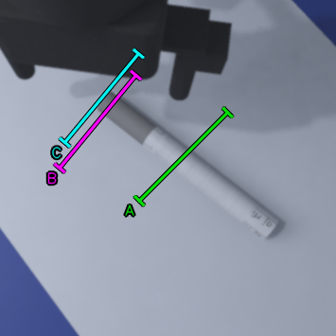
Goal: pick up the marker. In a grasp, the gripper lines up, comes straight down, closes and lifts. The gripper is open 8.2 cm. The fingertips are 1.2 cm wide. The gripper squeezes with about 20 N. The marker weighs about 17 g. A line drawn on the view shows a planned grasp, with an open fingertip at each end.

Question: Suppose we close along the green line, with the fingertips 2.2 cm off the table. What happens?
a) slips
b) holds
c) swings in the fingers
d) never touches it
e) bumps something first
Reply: d
